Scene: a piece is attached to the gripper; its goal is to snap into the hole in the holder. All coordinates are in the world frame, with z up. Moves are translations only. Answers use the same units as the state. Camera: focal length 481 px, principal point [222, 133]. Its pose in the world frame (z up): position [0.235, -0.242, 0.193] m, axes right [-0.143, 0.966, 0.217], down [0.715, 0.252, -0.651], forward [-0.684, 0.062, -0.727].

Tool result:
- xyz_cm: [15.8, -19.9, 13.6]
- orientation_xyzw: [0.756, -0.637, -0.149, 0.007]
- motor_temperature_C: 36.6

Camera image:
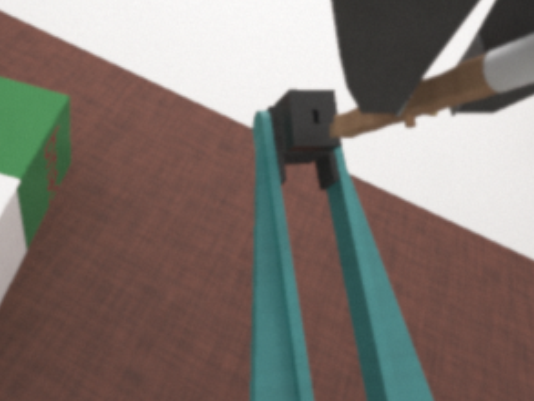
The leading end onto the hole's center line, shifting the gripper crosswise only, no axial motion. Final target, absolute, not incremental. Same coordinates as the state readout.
[15.4, -20.2, 13.8]

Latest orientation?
[0.756, -0.637, -0.149, 0.007]

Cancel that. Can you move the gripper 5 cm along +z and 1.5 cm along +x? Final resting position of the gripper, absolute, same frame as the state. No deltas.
[17.3, -19.9, 18.6]
